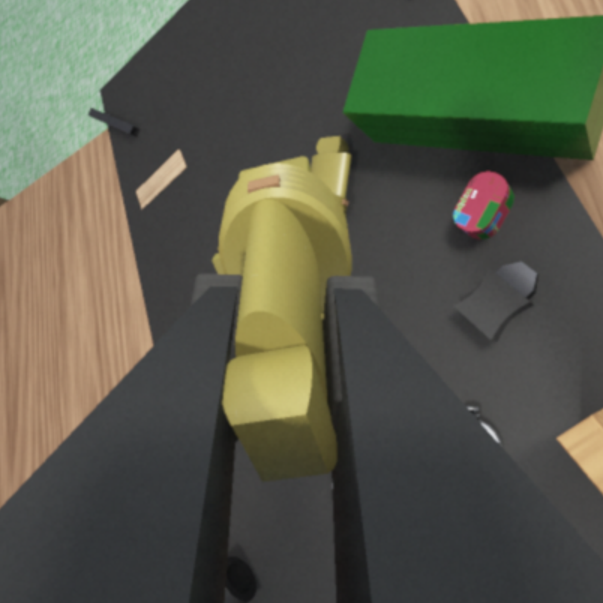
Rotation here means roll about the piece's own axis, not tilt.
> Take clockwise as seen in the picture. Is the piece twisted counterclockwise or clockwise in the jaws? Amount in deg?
counterclockwise, 15°

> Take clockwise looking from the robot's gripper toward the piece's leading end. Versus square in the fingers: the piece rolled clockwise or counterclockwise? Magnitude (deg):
counterclockwise, 15°
